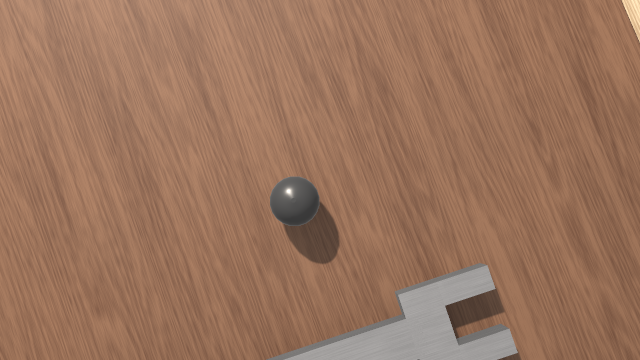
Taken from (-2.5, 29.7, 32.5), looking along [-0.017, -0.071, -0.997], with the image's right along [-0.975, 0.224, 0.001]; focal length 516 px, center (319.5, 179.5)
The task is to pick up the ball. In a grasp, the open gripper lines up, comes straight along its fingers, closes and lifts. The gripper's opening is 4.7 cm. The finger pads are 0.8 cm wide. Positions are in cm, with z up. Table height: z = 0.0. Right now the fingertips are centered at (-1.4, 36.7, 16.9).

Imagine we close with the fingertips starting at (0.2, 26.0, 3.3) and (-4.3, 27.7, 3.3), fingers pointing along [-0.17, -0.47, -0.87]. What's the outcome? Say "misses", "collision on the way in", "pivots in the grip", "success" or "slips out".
misses
